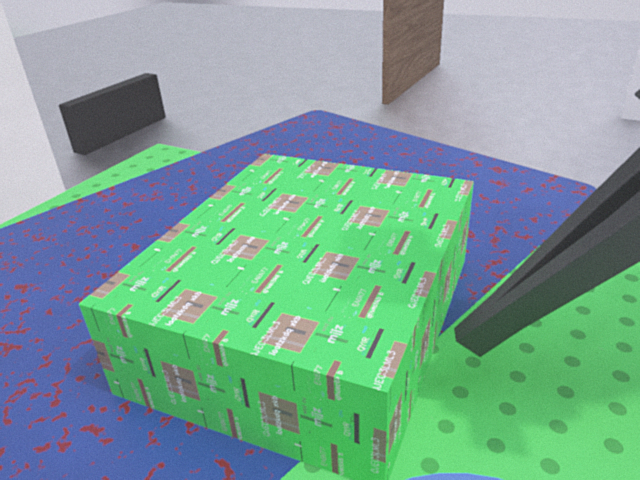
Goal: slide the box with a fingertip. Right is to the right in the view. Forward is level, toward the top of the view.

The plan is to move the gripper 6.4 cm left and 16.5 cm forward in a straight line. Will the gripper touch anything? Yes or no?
Yes
